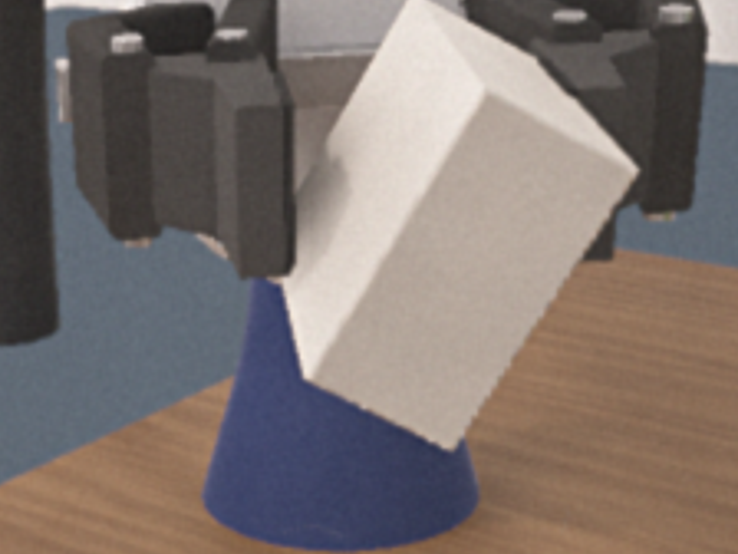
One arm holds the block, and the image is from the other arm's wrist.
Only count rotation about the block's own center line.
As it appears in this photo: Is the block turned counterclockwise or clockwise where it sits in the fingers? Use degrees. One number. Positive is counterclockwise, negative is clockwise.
-30
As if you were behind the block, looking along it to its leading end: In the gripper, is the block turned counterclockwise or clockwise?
Counterclockwise
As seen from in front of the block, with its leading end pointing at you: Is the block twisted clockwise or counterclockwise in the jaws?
Clockwise
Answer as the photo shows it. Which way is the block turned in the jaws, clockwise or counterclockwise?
Clockwise
